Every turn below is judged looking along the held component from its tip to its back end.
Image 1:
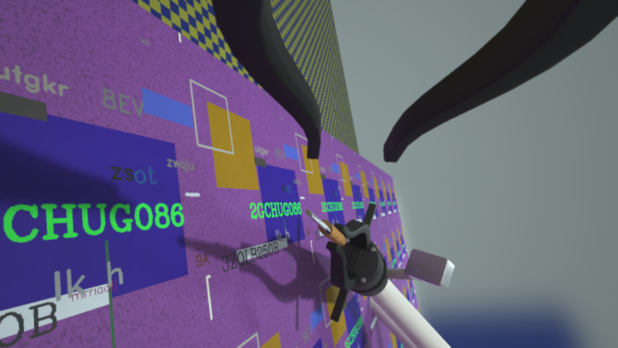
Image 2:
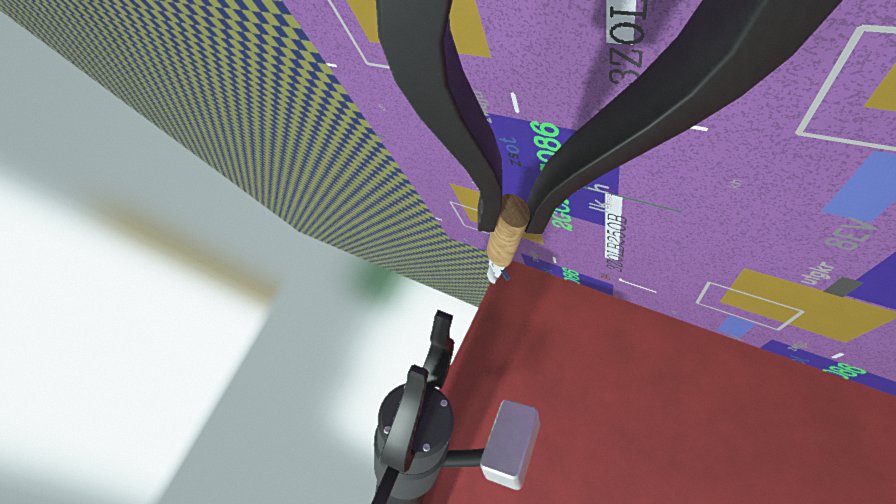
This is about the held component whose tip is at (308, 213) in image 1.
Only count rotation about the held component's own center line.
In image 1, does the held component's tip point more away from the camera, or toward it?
toward
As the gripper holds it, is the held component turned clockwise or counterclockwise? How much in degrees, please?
clockwise, 28.7°
